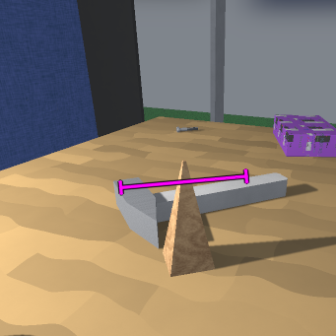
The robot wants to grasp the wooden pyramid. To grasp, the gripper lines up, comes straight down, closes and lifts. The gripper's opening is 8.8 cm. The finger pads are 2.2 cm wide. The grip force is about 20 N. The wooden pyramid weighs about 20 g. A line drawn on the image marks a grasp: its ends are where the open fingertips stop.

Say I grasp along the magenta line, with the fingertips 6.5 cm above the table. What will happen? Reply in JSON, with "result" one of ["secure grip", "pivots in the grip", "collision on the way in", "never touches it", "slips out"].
{"result": "secure grip"}
